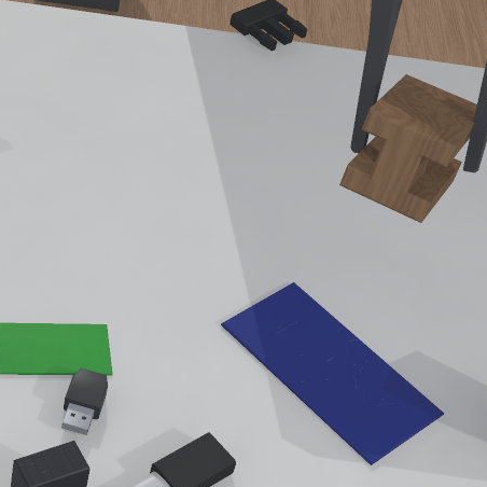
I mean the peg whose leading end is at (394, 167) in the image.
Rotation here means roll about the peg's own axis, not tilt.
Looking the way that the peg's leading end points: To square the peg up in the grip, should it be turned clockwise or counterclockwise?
Clockwise
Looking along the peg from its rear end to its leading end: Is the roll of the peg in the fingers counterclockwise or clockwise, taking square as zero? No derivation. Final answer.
Counterclockwise
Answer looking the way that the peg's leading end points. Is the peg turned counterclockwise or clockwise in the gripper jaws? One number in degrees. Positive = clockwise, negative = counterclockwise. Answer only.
-16
